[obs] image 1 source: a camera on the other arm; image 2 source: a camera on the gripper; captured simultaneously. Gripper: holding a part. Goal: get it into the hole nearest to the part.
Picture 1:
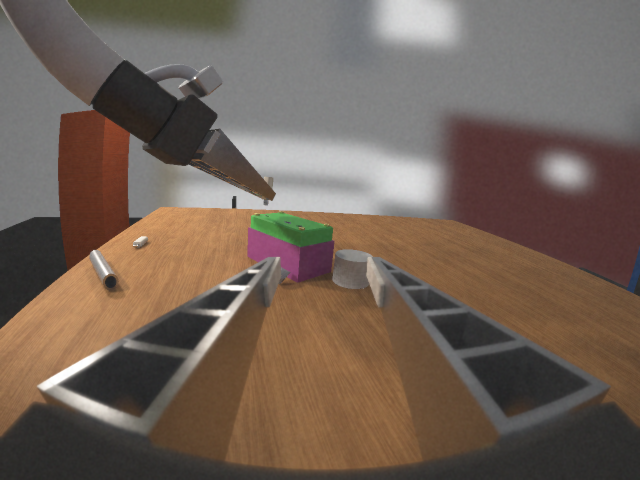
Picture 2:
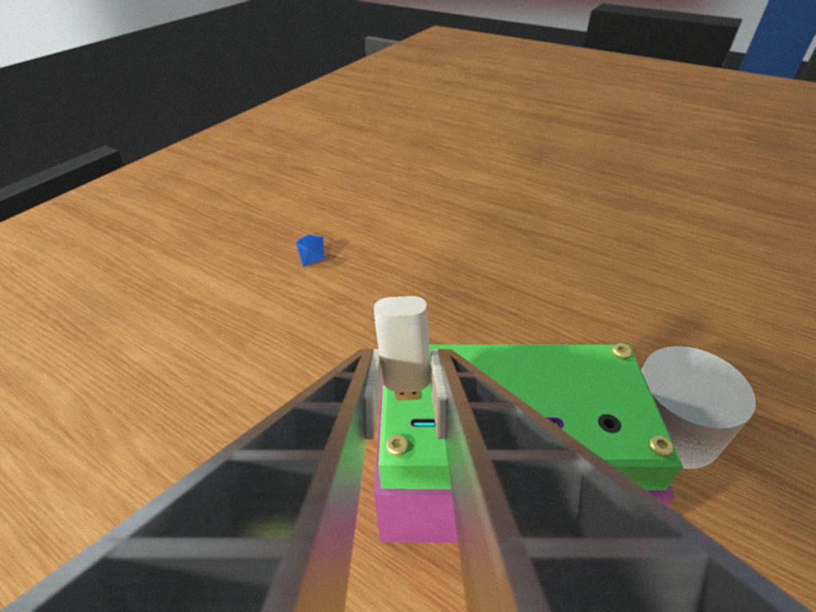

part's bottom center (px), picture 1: [265, 205]
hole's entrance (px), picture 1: [266, 215]
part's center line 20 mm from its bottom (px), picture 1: [267, 189]
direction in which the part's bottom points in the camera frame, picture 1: [-0.13, 0.98, 0.13]
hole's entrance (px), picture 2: [424, 422]
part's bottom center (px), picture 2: [408, 397]
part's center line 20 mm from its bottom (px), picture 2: [404, 349]
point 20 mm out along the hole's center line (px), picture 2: [424, 384]
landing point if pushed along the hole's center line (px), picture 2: [409, 420]
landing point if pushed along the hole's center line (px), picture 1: [265, 215]

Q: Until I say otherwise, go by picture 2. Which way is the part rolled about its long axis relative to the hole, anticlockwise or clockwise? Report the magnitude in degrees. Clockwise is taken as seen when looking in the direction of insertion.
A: 1 degree anticlockwise

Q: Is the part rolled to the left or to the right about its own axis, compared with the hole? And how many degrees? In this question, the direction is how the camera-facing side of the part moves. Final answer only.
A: 1 degree right

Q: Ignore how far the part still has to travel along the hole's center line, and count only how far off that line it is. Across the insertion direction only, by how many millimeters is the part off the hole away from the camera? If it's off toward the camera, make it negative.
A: +0.7 mm

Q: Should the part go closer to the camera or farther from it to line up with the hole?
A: Closer

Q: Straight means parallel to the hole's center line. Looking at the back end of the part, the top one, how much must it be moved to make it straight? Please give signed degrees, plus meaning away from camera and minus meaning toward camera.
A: -6°

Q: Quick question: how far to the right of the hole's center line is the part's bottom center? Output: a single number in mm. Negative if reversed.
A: -4.9

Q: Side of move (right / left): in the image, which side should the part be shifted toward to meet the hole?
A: Right

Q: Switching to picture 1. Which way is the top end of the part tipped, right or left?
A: It's tipped right.

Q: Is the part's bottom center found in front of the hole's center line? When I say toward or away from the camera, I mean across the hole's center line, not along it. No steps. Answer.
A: no

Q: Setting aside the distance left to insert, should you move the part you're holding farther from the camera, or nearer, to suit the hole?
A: Nearer
